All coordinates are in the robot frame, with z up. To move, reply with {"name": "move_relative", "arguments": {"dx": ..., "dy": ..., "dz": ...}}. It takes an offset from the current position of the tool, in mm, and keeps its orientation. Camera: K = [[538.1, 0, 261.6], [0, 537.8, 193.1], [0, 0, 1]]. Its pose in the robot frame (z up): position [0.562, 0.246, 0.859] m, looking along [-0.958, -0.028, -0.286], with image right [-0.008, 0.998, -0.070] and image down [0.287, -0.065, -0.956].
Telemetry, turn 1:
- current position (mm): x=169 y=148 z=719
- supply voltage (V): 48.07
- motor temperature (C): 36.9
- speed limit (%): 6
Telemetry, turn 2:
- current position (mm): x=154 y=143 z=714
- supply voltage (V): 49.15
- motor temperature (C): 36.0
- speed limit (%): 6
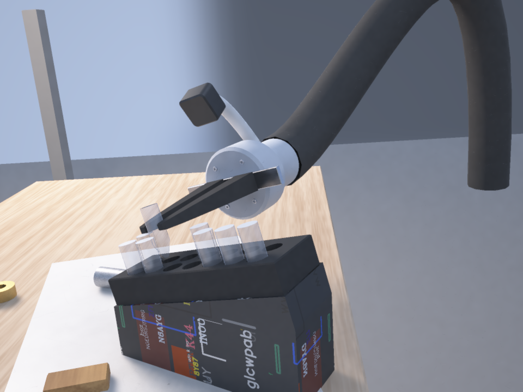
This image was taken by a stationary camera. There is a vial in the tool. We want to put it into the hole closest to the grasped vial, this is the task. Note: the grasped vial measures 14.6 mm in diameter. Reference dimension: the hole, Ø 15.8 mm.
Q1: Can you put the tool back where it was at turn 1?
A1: {"name": "move_relative", "arguments": {"dx": 15, "dy": 5, "dz": 5}}
